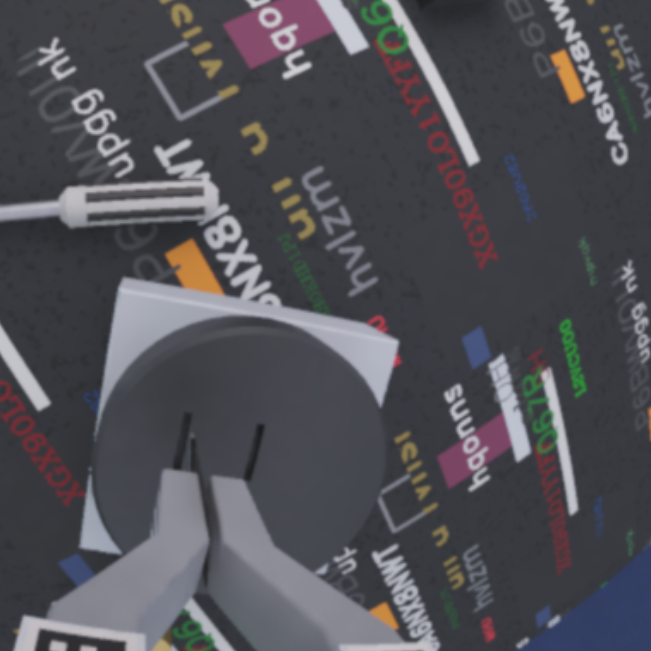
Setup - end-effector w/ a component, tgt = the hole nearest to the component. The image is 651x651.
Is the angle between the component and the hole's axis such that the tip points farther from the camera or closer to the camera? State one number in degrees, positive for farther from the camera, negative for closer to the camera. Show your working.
Tip at [190, 463]
30 mm back along its center line: [200, 514]
If it were straight, that would be at [199, 517]
The difference has a component of 3.3 px closer to the camera
At about 3.56 px/mm, that's 3.3 / 3.56 = 0.9 mm
Its rear end leans asin(0.9 / 30) = 2° that way, so its tip points farther from the camera
Answer: 2

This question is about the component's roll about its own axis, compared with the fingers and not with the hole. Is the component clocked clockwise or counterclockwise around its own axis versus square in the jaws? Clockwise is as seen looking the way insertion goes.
Counterclockwise

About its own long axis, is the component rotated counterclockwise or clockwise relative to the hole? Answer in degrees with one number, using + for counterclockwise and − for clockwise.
9

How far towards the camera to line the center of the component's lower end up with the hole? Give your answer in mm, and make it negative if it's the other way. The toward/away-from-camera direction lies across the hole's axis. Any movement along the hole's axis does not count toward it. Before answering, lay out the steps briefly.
Tip at [190, 463], hole at [182, 443]
Gap along the axis ≈ 11.1 mm
Pushed straight in, it lands at [188, 447]
Its miss has a component of 4.6 px farther from the camera
Scale that way ≈ 2.98 px/mm
Offset = 4.6 / 2.98 = 1.5 mm
Answer: 1.5

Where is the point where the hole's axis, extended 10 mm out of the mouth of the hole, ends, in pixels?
[184, 457]

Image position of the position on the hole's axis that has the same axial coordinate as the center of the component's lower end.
[184, 459]
